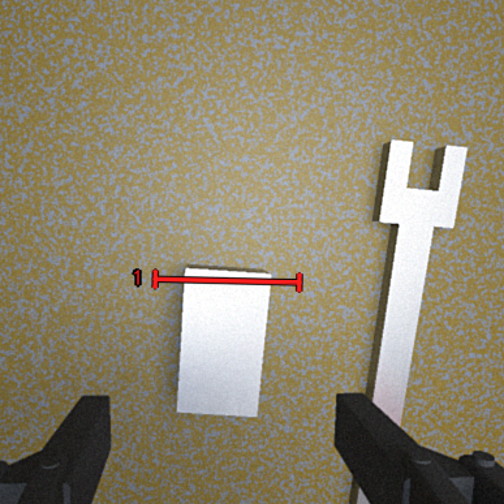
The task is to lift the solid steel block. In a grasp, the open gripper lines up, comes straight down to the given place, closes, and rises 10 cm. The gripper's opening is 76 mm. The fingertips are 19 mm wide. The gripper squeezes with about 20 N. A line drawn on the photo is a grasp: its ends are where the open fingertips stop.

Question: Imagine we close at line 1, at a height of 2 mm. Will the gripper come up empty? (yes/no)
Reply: no
